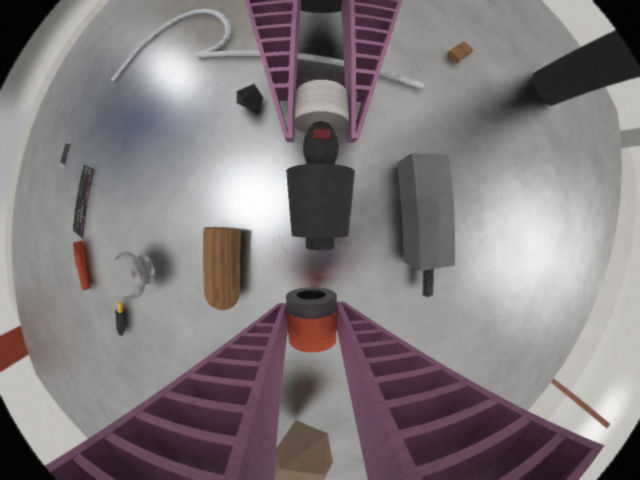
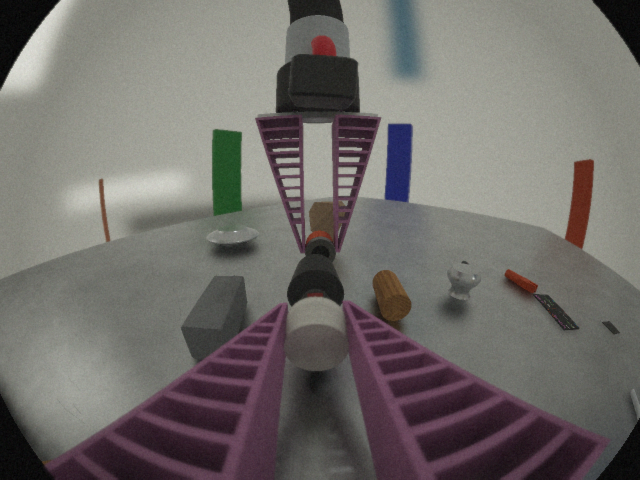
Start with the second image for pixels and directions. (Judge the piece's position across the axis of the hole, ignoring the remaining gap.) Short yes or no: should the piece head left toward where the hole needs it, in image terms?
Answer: No
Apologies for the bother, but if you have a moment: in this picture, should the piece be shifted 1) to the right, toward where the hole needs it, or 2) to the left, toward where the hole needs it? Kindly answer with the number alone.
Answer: 1
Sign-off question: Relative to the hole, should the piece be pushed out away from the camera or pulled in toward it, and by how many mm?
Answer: In toward the camera, 2.1 mm
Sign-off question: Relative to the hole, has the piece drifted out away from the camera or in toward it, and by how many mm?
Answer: Out away from the camera, 2.1 mm
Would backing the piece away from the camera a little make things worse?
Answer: Yes
